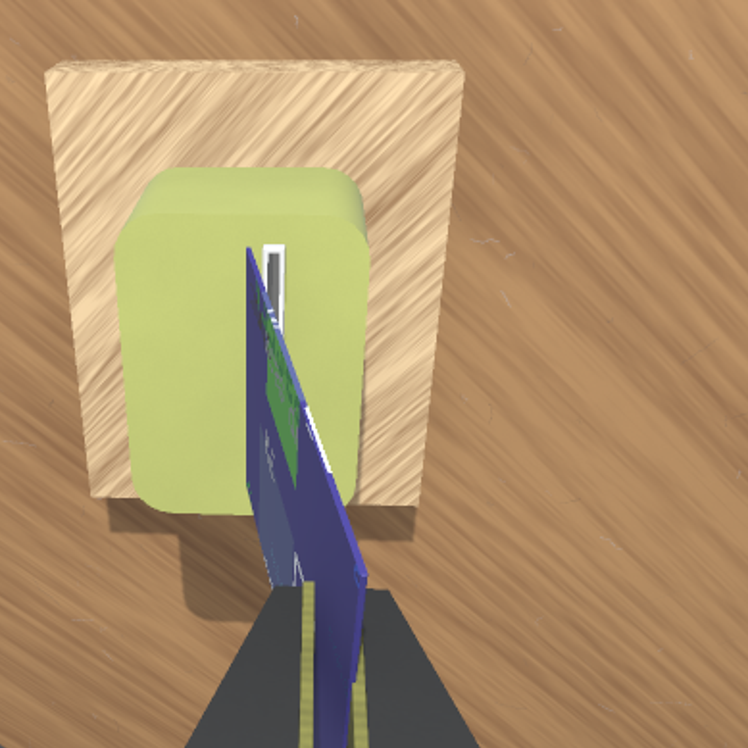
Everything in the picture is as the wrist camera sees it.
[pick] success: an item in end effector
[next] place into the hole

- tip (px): (247, 375)
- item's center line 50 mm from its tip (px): (296, 543)
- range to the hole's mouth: 27.5 cm
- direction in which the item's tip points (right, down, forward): [-0.14, -0.64, 0.75]
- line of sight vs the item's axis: 33°
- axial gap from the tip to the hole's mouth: 76.1 mm
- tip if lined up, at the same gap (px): (258, 496)
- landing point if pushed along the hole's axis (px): (266, 253)

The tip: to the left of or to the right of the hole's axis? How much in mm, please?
left, 5.1 mm

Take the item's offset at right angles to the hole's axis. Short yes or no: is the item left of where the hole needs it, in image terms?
Yes

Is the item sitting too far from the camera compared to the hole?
No

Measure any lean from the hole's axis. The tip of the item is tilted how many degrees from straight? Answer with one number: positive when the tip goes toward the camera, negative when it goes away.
+6°

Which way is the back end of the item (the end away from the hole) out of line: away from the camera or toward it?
Away from the camera

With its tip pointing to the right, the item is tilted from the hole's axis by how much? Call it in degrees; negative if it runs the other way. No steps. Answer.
-13

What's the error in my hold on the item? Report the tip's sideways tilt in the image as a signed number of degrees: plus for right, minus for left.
-13°
